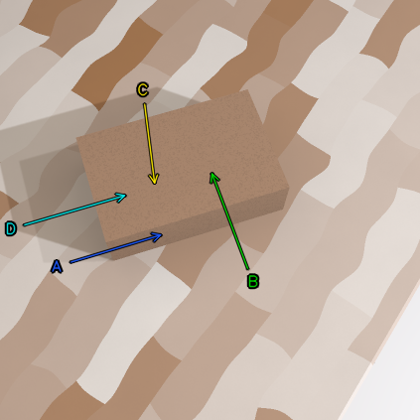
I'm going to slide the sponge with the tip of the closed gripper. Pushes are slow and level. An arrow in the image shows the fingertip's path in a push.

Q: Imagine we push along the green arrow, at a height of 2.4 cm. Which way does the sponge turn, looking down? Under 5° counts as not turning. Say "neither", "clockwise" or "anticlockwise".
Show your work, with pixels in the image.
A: The push goes from [247, 268] to [212, 173].
In the image, it goes mostly up.
The center of mass is at [181, 174]. Projected to the push's height, it's at [180, 166].
The push's line passes right of the center of mass.
Pushing up, right of the center of mass, turns it counterclockwise.
Answer: anticlockwise
